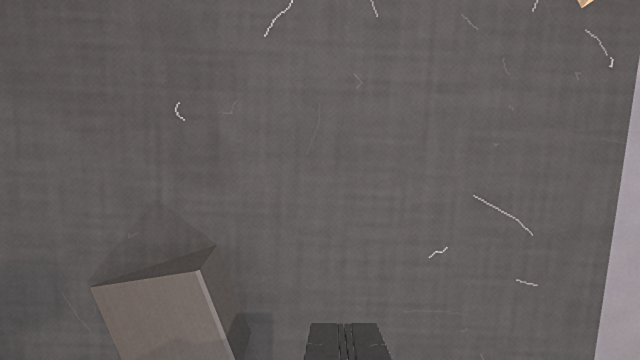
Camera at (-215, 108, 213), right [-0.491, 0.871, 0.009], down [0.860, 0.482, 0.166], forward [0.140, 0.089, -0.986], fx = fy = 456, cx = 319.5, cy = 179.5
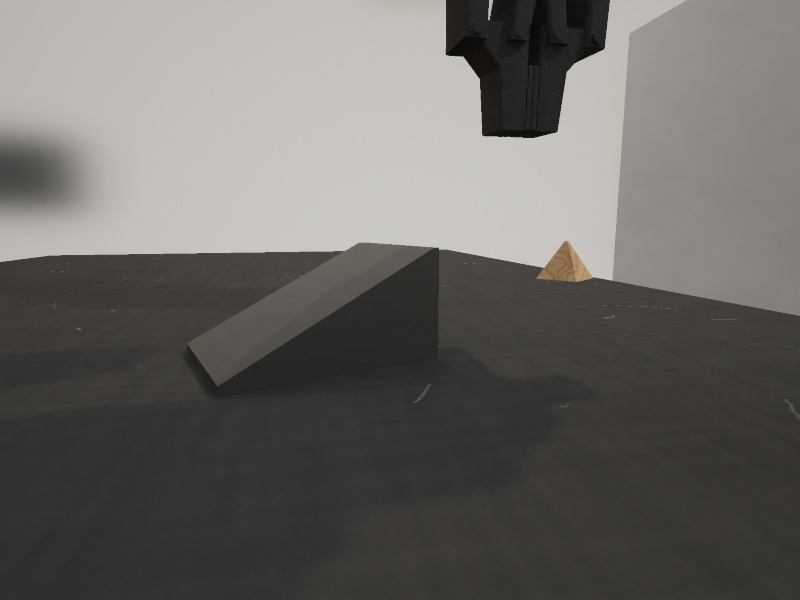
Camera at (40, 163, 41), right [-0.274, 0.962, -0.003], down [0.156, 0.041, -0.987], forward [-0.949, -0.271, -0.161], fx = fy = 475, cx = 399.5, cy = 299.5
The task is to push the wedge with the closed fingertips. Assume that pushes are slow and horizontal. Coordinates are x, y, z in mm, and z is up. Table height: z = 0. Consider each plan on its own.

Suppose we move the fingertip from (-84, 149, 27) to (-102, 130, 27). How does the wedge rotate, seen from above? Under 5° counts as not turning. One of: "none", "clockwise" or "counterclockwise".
counterclockwise

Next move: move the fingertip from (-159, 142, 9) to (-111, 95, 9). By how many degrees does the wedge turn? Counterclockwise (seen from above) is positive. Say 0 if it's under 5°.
38

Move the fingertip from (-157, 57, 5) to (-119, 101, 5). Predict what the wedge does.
It slides, and turns clockwise by about 30° (seen from above).

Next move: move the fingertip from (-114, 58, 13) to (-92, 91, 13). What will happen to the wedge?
It slides, and turns counterclockwise by about 25° (seen from above).

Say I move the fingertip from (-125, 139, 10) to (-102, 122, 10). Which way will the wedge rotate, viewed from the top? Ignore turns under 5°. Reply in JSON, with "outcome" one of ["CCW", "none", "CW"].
{"outcome": "CW"}

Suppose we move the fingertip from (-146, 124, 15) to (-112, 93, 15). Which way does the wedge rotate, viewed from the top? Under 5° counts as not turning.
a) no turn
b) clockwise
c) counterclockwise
c
